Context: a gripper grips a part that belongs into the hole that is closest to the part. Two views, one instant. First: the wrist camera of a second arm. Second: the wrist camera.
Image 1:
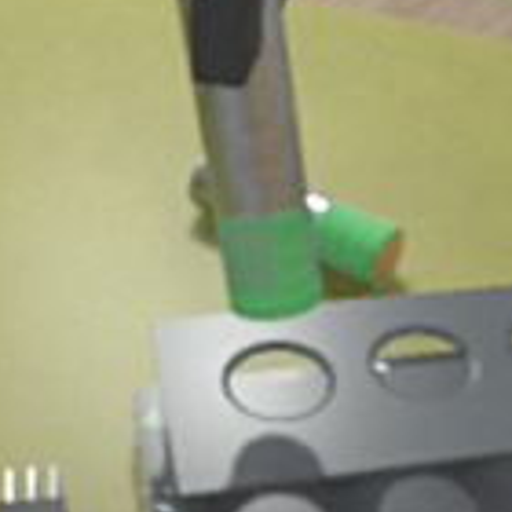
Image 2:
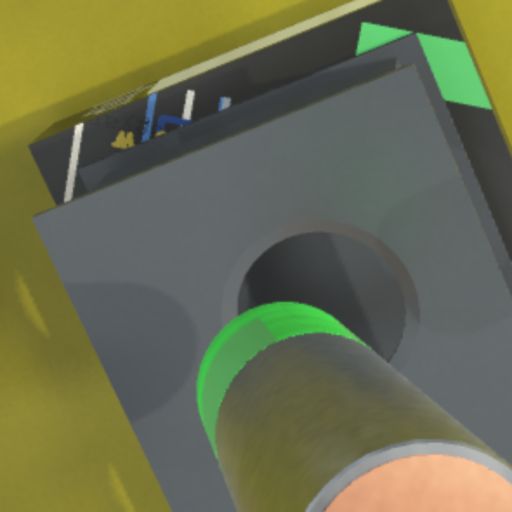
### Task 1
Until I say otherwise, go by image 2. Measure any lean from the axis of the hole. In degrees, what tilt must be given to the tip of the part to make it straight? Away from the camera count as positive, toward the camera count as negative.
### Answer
-15°
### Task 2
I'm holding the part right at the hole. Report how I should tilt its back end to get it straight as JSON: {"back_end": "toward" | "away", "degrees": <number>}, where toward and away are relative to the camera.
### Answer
{"back_end": "away", "degrees": 15}
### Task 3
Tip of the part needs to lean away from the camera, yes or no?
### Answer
No
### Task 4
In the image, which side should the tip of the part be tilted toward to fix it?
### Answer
Right
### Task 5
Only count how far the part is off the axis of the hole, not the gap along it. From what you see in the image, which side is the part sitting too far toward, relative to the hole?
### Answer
The left
